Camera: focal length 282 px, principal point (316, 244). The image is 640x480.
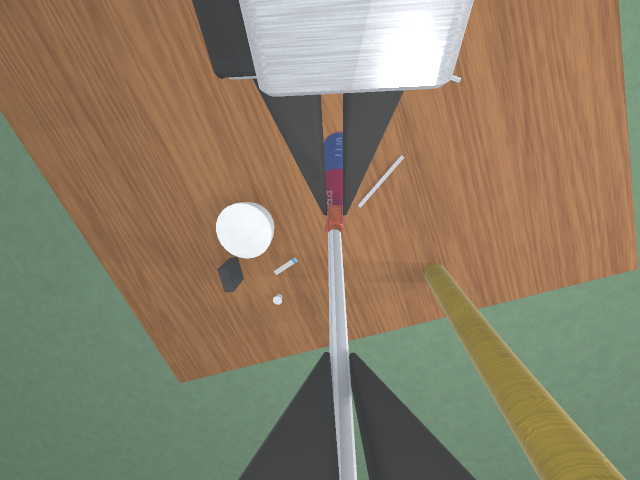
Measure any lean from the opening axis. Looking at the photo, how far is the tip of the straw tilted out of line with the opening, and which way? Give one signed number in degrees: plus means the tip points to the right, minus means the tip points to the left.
-4°
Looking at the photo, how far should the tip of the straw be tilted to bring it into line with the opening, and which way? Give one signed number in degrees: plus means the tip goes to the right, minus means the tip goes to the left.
4°
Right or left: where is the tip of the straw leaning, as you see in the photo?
left
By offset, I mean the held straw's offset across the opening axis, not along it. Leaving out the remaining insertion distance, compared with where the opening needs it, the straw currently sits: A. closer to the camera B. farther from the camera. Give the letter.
A
